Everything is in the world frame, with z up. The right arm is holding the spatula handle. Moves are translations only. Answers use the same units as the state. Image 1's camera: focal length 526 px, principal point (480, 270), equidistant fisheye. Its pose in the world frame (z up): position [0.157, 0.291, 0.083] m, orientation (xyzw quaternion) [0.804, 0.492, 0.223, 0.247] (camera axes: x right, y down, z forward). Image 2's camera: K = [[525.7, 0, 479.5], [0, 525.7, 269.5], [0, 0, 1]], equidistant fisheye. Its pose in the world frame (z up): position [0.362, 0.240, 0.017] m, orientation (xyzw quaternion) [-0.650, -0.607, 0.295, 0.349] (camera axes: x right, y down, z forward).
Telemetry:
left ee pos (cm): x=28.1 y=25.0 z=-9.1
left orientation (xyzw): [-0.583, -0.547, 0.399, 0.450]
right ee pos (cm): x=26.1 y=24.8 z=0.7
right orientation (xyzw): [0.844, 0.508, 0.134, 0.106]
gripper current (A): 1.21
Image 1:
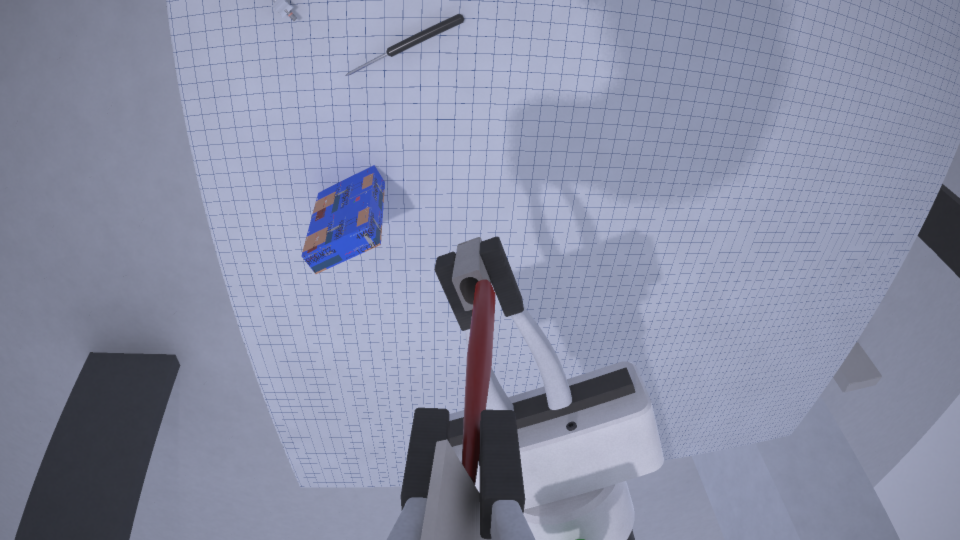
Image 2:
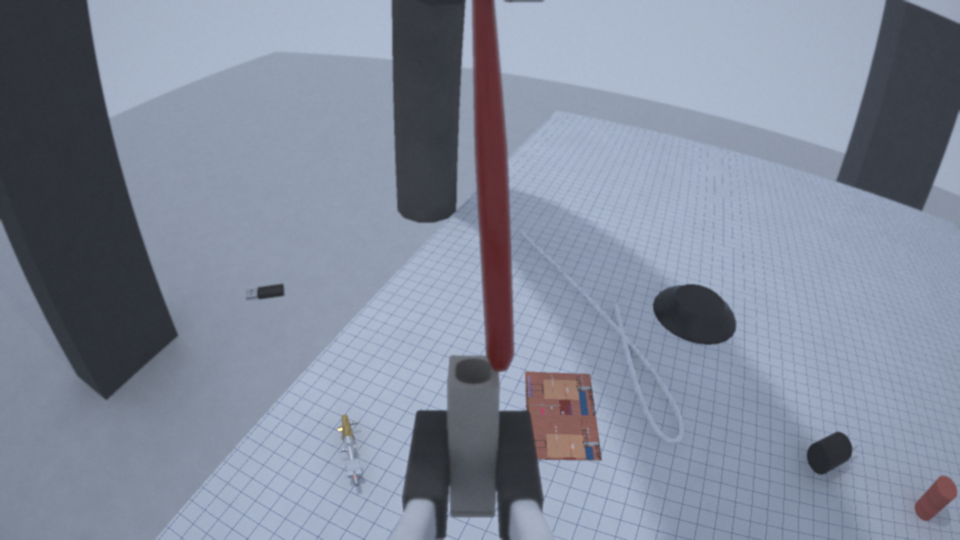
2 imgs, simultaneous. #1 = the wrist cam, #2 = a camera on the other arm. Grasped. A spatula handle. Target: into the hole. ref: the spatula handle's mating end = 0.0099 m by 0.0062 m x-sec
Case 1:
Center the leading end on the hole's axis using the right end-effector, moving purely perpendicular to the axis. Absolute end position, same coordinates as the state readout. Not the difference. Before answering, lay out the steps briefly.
Now at x=26.1 y=24.8 z=0.7
Move by x=0.0 y=-0.6 z=0.0
x: 26.1 + 0.0 = 26.1
y: 24.8 - 0.6 = 24.2
z: 0.7 + 0.0 = 0.7
Answer: x=26.1 y=24.2 z=0.7
